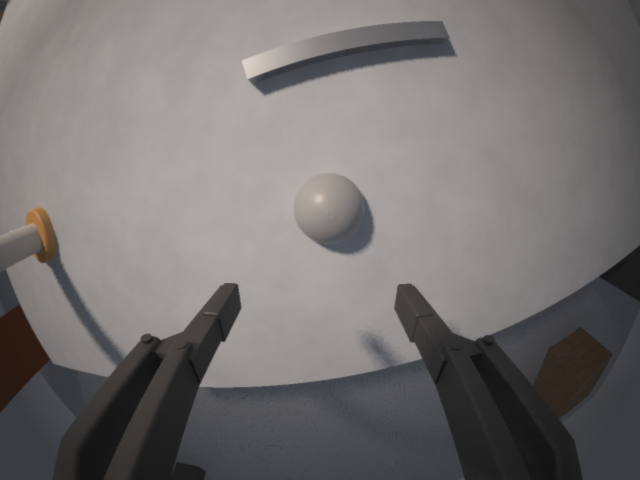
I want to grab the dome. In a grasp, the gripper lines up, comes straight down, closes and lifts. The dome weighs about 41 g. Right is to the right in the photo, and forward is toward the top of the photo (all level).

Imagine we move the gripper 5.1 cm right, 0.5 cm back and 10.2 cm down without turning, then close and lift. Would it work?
No

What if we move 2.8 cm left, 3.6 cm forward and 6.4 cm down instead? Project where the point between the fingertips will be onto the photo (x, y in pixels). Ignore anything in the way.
(277, 204)

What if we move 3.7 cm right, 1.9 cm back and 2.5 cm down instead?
(377, 303)

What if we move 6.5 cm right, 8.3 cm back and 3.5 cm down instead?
(399, 361)

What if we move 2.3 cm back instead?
(318, 335)

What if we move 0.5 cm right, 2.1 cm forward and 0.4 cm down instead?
(327, 255)

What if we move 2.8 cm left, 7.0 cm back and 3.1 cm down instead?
(280, 356)

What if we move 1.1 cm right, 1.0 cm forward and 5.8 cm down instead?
(334, 242)

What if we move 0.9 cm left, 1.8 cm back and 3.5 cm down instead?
(303, 295)
